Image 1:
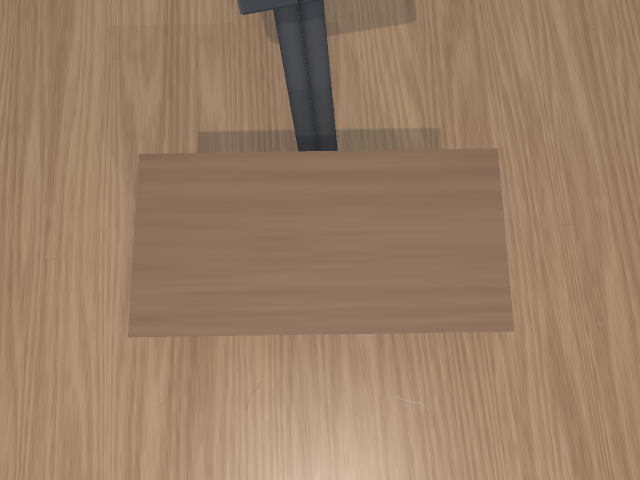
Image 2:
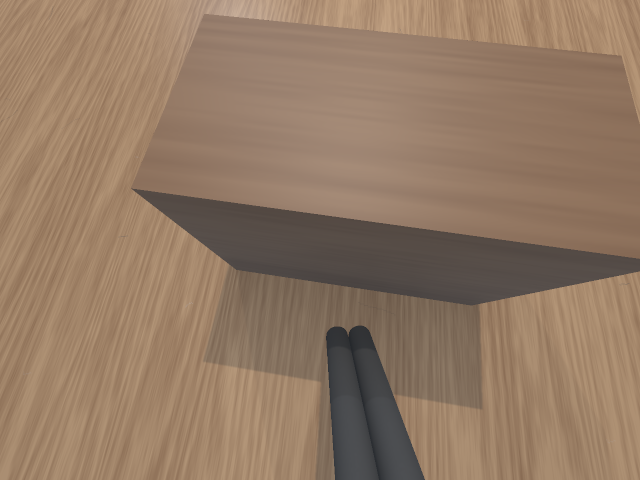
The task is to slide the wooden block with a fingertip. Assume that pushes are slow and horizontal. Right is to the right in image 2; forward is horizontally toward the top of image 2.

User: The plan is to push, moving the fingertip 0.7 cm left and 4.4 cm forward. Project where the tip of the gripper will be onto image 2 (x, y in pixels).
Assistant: (330, 235)

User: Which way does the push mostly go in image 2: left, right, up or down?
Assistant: up

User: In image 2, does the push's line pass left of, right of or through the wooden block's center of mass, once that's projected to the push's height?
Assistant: Left of it

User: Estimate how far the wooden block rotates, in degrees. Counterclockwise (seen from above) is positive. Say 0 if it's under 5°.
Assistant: -16
